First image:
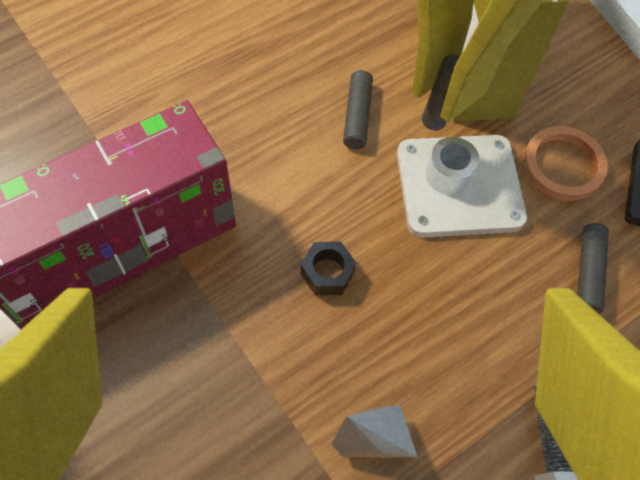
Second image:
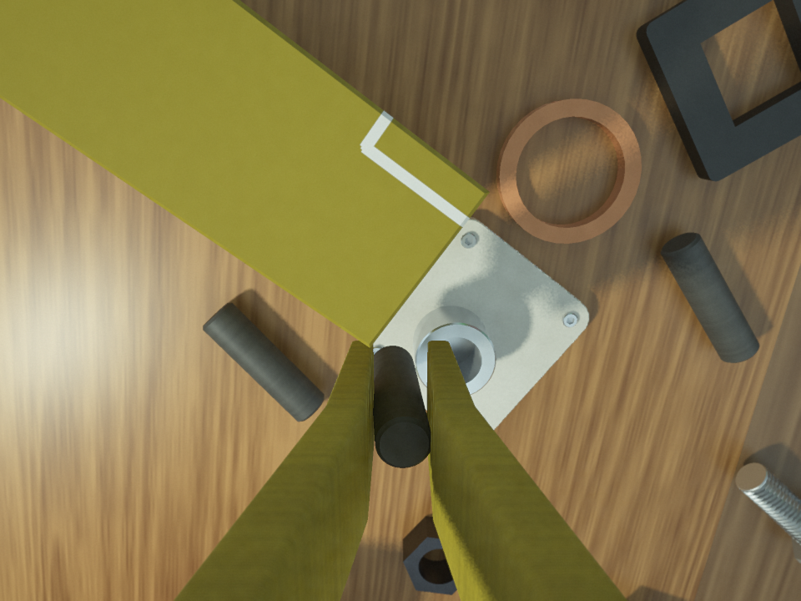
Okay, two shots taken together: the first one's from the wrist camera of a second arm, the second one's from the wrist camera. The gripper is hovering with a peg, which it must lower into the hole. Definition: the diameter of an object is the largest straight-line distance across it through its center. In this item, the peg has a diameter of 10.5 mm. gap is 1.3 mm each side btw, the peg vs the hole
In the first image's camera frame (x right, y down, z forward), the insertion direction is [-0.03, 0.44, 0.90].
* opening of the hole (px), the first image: (455, 156)
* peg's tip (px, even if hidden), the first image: (433, 121)
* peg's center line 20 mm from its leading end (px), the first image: (444, 92)
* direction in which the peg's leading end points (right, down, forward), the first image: [-0.08, 0.41, 0.91]
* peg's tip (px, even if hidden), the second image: (391, 364)
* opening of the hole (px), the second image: (455, 361)
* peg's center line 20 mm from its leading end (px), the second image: (397, 401)
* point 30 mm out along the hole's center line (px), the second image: (471, 418)
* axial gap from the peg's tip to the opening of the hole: 6.5 mm
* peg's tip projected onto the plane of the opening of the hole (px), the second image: (391, 354)
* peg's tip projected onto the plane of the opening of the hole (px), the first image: (431, 130)
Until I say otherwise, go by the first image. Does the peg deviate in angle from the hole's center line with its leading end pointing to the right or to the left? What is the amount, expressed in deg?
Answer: 3° left
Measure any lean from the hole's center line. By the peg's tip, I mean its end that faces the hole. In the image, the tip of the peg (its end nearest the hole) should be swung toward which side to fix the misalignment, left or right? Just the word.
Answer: right
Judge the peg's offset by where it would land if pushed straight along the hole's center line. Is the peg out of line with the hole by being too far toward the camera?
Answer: No
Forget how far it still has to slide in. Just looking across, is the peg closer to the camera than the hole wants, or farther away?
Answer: farther away
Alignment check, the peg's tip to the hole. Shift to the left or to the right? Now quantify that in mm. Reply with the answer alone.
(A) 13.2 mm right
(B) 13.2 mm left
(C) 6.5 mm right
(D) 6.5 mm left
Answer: A
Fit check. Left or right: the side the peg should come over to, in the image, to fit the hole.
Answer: Right
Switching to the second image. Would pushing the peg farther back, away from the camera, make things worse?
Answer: No
